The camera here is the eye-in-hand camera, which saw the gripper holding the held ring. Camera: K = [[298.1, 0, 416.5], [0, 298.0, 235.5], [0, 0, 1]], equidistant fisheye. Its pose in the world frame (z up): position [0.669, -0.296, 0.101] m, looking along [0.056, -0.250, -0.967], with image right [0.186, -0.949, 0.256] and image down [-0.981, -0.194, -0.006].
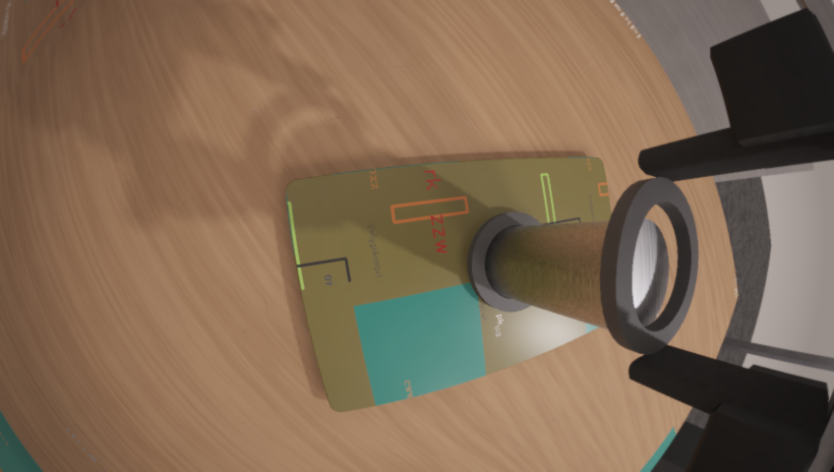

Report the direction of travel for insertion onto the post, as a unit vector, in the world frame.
[0.00, 0.00, -1.00]

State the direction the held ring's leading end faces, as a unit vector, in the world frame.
[0.01, -0.04, -1.00]

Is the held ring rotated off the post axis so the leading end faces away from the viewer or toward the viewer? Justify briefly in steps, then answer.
If it were straight, the held ring would be seen about 60° from end-on
It's seen about 58° from end-on
Its tail end leans 60 - 58 = 2° toward the viewer, so its leading end points away from the viewer
Answer: Away

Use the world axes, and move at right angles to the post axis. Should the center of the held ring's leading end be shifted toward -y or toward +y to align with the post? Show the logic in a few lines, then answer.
Move toward the bottom of the picture ≈ 2.8 mm, along [-1.00, -0.07, 0.00]
Move away from the viewer ≈ 0.8 mm, along [0.07, -1.00, 0.00]
y: 2.8 × -0.07 + 0.8 × -1.0 = -1.0 mm
Answer: -y

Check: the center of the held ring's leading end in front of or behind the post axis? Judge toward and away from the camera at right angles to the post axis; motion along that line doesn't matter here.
In front

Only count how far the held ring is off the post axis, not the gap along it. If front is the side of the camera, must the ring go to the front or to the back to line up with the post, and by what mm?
To the back, 0.8 mm.

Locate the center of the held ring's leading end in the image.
[651, 265]

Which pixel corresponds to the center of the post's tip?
[644, 278]

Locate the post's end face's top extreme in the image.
[648, 219]

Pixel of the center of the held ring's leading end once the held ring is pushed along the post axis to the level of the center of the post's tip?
[644, 265]
